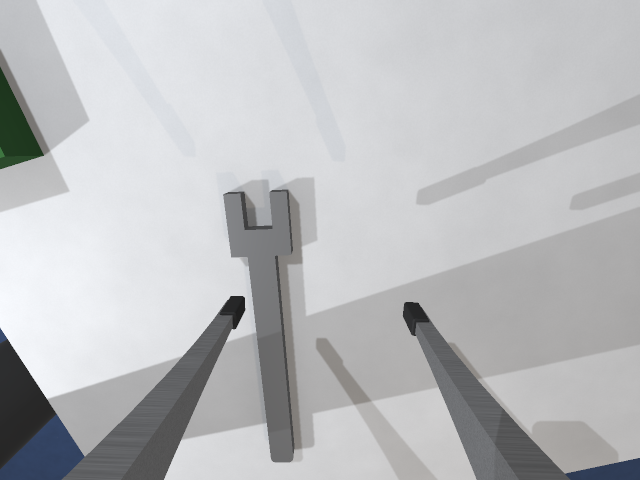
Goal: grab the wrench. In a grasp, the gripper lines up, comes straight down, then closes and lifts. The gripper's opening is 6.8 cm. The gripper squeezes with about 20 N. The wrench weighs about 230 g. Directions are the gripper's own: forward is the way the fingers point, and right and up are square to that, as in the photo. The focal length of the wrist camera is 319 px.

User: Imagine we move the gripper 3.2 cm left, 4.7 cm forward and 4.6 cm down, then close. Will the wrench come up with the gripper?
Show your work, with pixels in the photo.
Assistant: Open fingertips: [213, 333] and [324, 337]
Their height above the table: 0.6 cm
Way in: clear.
The fingers overlap it by 0.3 cm from their tips.
Width at the pads: 1.5 cm
Once gripped, the pads press on it head-on.
Weight: about 230 g
Center of mass: [270, 328], 0.4 cm horizontally from the middle of where it's gripped
The pads can hold that.
Answer: Yes.

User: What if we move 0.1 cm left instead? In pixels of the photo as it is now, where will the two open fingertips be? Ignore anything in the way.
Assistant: [242, 303] and [400, 309]

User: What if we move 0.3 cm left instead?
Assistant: [237, 303] and [395, 309]

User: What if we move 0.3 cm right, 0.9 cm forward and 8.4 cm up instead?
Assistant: [250, 95] and [426, 101]

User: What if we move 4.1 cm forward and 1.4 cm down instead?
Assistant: [263, 292] and [383, 296]
